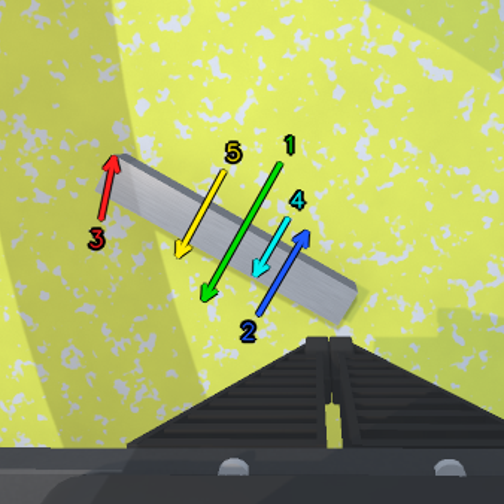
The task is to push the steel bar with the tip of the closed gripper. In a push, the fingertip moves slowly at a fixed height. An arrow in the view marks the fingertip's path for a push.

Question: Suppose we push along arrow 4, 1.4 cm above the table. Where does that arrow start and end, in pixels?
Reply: From [287, 219] to [255, 274]

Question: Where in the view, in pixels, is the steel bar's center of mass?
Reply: [231, 238]

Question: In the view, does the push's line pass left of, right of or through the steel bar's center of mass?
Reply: Right of it

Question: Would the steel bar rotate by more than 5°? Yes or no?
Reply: Yes
